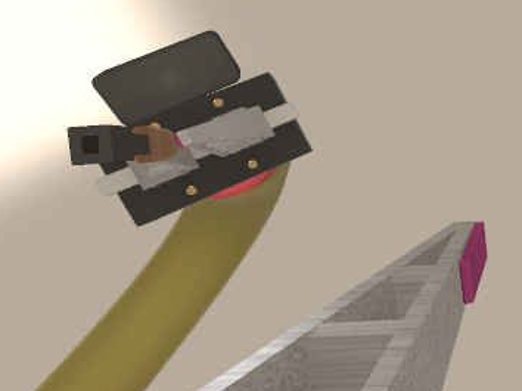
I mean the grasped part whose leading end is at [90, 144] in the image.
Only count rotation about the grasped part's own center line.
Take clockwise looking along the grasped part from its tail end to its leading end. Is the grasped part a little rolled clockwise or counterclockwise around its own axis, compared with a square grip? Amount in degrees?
Counterclockwise, 20°

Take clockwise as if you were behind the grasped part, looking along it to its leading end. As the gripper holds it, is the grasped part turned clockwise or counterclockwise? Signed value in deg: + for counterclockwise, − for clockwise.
20

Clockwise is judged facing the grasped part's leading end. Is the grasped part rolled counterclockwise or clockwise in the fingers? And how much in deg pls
Clockwise, 20°

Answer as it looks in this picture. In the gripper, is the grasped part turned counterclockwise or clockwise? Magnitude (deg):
Clockwise, 20°
